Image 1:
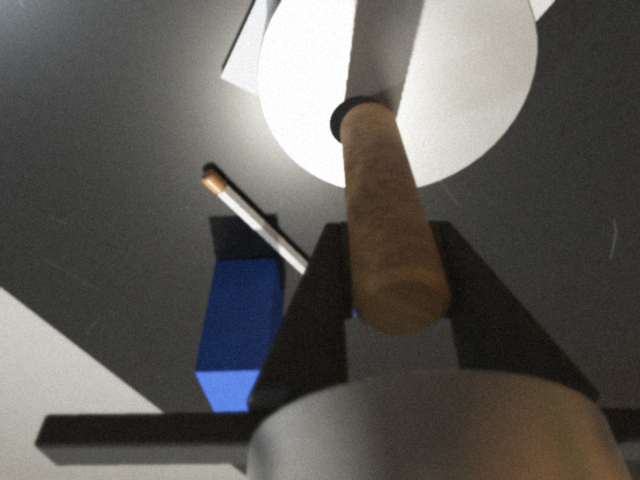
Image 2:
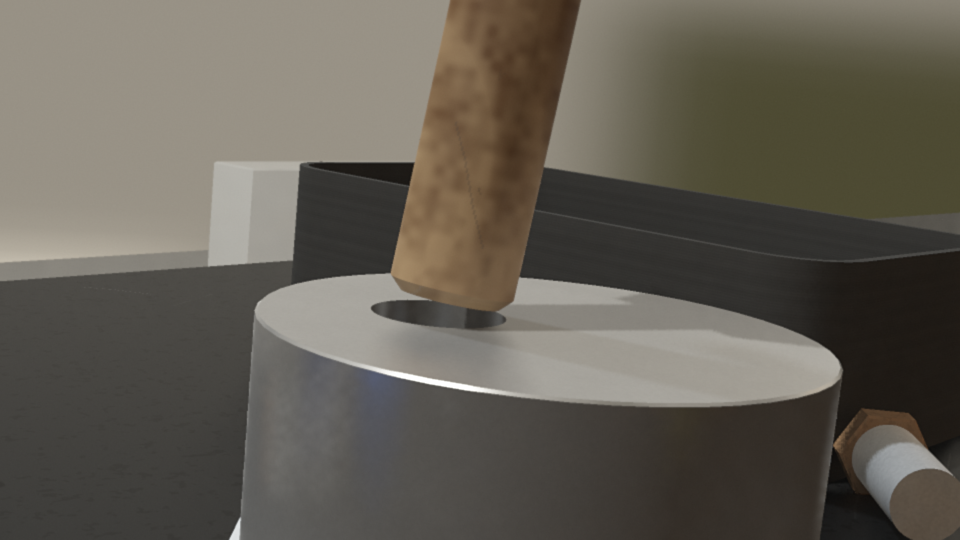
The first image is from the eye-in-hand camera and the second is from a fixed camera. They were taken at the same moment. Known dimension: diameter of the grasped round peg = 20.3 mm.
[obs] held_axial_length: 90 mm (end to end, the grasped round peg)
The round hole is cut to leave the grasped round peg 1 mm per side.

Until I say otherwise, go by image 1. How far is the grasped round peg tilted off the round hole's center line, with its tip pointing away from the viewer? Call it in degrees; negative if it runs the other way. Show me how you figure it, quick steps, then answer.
Tip at [368, 127]
50 mm back along its center line: [382, 204]
If it were straight, that would be at [382, 225]
The difference has a component of 19.5 px toward the viewer
At about 2.58 px/mm, that's 19.5 / 2.58 = 7.6 mm
Its rear end leans asin(7.6 / 50) = 9° that way, so its tip points away from the viewer
=> 9
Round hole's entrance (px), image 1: [359, 123]
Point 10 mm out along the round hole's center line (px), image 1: [361, 139]
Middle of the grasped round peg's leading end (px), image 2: [449, 299]
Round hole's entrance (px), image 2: [438, 313]
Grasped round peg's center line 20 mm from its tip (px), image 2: [476, 177]
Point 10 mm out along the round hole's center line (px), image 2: [444, 253]
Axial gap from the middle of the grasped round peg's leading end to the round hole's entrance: 3.0 mm
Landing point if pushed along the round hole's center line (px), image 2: [448, 317]
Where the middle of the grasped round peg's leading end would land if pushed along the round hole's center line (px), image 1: [367, 123]
